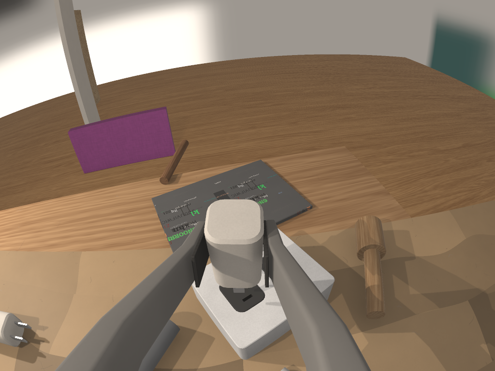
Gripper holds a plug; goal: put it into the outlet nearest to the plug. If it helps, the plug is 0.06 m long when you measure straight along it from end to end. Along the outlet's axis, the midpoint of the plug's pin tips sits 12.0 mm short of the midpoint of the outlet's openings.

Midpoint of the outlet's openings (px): [241, 291]
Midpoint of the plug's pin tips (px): [239, 282]
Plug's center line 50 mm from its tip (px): [235, 232]
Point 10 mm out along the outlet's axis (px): [240, 282]
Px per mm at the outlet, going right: 1.6
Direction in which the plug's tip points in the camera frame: [0.01, 0.73, 0.68]
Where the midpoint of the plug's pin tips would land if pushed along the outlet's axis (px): [240, 292]
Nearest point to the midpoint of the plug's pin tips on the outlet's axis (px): [240, 281]
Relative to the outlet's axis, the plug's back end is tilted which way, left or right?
Right
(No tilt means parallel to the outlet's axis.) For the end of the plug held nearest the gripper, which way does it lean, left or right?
right
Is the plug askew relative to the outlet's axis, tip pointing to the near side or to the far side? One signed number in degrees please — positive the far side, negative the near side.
+6
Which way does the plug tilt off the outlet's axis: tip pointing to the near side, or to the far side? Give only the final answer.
Far side
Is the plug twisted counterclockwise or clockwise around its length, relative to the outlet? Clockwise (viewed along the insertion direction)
Clockwise
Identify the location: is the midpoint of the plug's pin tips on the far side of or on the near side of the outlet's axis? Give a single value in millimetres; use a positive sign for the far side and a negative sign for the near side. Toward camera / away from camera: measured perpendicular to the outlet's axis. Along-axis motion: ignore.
-0.7
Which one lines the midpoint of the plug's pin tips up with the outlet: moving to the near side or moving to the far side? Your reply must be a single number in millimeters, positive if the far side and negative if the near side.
+0.7
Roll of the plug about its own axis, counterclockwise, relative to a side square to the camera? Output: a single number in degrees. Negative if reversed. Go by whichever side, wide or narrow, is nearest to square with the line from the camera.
-6
